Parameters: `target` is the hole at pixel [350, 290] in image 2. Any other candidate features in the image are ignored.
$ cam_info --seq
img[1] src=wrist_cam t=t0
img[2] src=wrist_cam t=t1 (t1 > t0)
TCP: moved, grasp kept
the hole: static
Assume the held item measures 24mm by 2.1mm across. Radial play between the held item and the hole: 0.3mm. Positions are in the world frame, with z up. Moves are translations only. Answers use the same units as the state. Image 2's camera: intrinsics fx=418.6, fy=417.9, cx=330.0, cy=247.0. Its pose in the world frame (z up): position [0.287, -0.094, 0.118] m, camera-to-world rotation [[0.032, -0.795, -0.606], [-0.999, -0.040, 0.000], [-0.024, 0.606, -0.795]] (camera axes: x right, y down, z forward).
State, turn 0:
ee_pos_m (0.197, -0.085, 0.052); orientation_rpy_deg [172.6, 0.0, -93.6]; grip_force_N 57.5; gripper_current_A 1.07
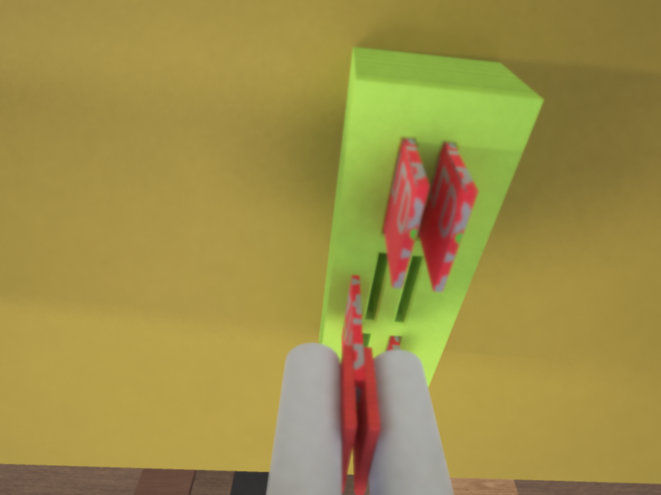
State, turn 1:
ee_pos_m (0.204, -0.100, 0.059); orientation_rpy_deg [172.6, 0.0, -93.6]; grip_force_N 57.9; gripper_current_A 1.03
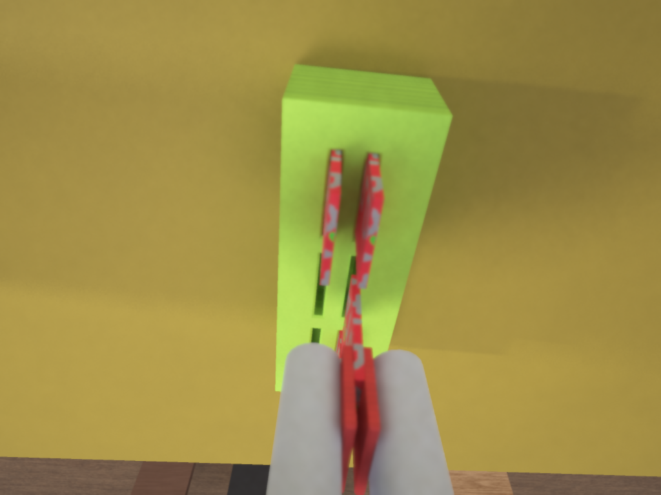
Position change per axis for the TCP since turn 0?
(0.007, -0.015, 0.007)
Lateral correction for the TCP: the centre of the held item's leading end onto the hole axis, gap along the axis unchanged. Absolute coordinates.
(0.204, -0.100, 0.059)
